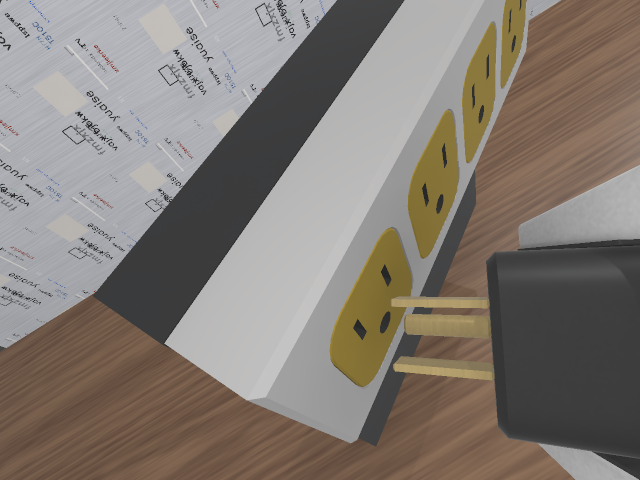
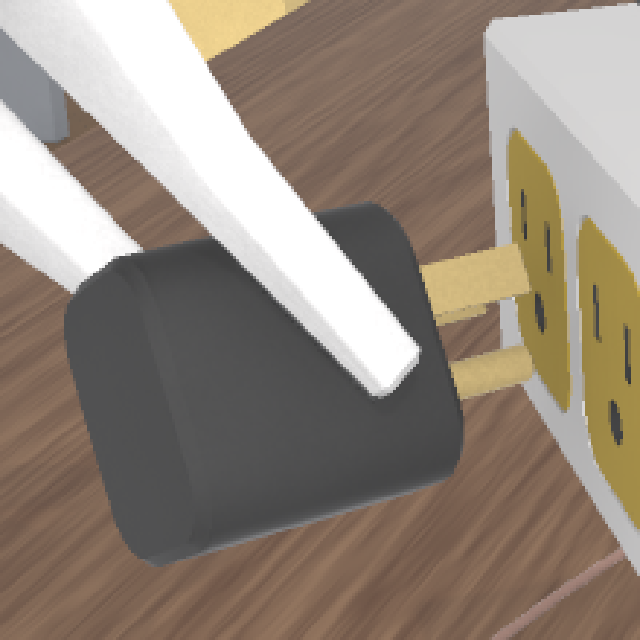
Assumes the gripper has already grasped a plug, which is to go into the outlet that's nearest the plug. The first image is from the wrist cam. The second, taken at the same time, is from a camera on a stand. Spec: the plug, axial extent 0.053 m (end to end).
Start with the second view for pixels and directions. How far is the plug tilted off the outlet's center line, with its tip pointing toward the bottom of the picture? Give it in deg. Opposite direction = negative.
-6
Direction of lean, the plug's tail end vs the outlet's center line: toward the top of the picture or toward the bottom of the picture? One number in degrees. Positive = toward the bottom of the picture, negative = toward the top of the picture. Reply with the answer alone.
6
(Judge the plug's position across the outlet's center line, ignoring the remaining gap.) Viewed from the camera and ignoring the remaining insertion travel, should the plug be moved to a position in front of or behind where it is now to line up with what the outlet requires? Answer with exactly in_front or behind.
in_front
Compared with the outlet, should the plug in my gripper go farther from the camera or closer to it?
It should go closer to the camera.
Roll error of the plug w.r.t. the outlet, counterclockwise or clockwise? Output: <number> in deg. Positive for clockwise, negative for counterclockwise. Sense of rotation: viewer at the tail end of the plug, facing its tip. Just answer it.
-30
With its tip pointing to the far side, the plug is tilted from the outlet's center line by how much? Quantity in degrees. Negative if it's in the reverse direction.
18
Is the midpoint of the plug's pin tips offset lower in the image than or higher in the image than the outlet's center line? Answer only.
lower
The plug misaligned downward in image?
Yes
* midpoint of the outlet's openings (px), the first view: (379, 312)
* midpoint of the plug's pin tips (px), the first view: (400, 328)
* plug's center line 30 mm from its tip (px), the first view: (561, 334)
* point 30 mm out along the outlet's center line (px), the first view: (539, 372)
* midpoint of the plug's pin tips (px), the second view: (513, 317)
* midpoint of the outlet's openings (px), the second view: (537, 269)
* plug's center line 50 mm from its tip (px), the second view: (152, 411)
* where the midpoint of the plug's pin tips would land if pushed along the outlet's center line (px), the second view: (540, 313)
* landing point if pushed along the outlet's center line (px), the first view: (385, 322)
